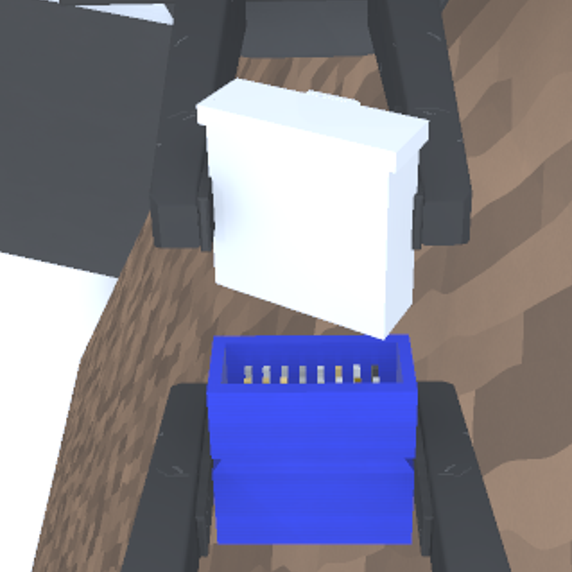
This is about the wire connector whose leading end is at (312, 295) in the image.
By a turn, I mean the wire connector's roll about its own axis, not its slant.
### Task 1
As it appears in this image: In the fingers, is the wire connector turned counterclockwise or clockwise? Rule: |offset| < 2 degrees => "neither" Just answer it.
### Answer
Clockwise
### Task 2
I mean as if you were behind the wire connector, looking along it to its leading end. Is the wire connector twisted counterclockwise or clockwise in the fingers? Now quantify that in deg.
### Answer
Clockwise, 30 degrees
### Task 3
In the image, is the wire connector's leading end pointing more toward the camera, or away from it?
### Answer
Away
